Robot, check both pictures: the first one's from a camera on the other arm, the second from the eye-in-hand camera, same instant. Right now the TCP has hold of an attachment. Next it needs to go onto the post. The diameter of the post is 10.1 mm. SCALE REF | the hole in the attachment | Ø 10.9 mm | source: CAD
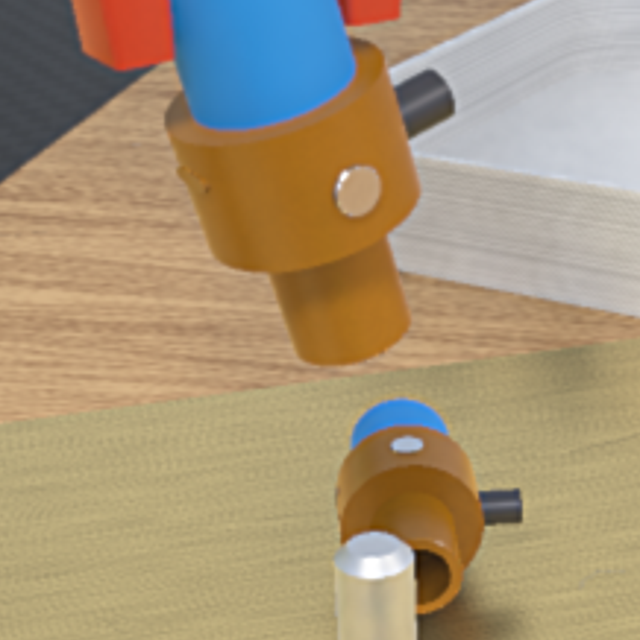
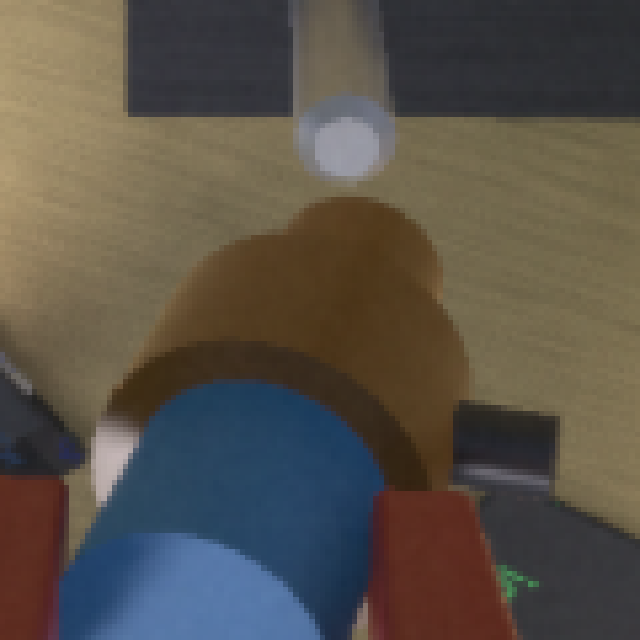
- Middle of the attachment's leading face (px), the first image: (353, 333)
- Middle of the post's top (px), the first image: (373, 545)
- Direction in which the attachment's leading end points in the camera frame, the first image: [0.26, 0.79, 0.55]
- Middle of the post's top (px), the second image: (346, 147)
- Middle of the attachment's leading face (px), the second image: (359, 271)
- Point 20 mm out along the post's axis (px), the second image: (354, 248)
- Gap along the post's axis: 28.2 mm
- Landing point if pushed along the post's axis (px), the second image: (347, 125)
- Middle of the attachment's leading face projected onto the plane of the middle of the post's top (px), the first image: (363, 537)
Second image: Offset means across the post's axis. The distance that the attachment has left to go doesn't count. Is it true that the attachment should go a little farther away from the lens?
Yes
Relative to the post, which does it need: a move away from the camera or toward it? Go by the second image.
away
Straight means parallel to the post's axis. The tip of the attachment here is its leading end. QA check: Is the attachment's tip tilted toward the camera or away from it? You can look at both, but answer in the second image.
The tip is tilted 2° away from the camera.
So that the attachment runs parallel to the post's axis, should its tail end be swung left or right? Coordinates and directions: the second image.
Right
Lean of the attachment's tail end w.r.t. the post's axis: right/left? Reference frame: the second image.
Left
